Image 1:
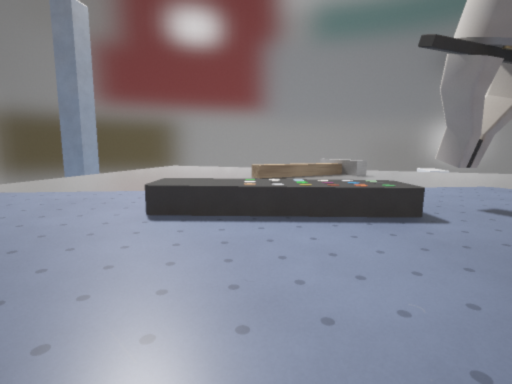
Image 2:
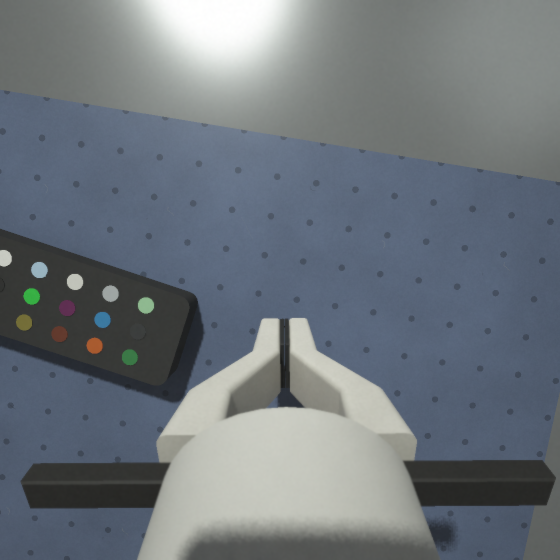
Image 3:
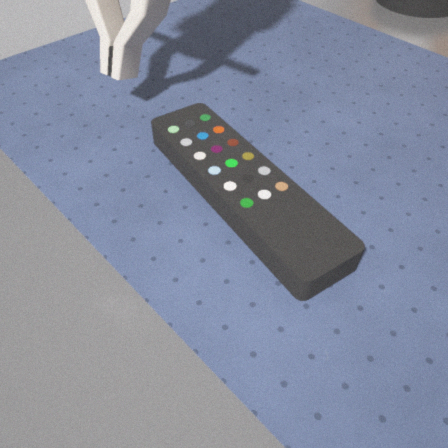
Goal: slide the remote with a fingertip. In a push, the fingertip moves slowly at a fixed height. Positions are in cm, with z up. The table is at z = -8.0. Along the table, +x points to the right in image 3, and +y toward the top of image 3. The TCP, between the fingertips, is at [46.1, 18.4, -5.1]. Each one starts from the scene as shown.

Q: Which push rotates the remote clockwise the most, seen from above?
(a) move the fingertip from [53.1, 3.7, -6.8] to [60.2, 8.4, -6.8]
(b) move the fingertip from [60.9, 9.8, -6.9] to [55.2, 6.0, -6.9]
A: (b)

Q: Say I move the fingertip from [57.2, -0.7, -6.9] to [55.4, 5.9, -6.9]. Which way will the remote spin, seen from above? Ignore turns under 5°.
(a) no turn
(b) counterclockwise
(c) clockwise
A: b

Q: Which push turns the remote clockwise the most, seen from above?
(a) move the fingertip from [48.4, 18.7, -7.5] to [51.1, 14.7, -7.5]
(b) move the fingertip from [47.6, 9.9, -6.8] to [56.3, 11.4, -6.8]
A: (b)

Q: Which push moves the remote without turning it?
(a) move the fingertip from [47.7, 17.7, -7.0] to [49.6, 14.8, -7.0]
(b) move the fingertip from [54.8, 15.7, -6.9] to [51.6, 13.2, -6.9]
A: (a)

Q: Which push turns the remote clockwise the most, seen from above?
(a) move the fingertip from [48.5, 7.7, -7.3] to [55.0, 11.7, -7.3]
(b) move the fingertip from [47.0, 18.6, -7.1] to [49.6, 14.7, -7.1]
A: (a)

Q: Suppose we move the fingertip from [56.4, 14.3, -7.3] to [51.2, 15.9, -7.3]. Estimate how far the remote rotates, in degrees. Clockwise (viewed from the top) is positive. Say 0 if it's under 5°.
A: -12

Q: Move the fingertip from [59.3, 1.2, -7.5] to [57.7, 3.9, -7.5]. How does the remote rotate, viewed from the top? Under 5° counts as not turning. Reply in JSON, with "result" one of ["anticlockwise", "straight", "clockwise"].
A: {"result": "straight"}

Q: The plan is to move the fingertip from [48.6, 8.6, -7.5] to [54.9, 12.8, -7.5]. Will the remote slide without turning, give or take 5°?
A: No.

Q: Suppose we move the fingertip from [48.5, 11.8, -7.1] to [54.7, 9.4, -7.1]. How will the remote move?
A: It slides, and turns clockwise by about 20° (seen from above).

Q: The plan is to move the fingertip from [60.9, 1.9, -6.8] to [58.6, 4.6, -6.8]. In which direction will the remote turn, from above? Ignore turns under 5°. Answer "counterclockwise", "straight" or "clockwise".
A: straight

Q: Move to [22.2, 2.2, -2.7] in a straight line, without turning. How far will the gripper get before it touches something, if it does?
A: All the way

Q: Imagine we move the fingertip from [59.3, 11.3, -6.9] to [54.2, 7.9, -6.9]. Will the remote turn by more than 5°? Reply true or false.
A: true
